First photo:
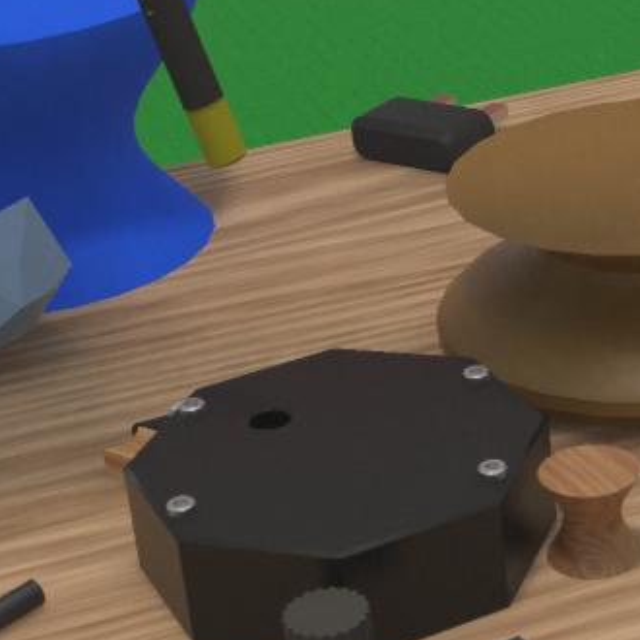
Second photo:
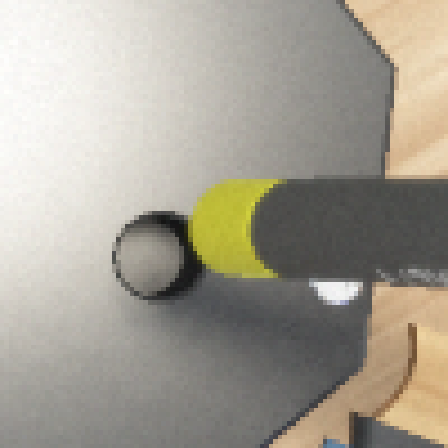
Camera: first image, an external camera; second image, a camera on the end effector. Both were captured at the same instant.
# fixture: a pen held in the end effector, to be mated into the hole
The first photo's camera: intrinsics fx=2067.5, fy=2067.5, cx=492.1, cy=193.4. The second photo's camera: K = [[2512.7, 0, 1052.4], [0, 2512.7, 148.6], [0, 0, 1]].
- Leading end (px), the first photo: (228, 161)
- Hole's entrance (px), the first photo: (269, 418)
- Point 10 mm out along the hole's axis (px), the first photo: (264, 380)
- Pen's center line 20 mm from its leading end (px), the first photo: (193, 78)
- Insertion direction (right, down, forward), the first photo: [0.08, 0.92, 0.38]
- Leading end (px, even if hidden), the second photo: (233, 227)
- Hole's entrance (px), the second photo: (161, 256)
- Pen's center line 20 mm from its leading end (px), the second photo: (326, 229)
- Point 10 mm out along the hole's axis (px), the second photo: (170, 256)
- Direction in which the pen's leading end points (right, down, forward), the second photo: [-0.66, 0.01, 0.75]
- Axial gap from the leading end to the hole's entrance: 65.1 mm
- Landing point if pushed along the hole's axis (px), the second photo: (161, 234)
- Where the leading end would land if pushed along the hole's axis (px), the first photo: (266, 423)
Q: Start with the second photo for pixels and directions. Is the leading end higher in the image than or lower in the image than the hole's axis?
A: Higher
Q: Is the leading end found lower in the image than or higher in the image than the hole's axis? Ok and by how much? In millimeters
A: 2.6 mm higher
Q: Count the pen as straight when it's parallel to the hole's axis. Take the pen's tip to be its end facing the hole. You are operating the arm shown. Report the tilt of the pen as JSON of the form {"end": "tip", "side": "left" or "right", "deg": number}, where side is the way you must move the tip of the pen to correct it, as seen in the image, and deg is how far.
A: {"end": "tip", "side": "right", "deg": 16}
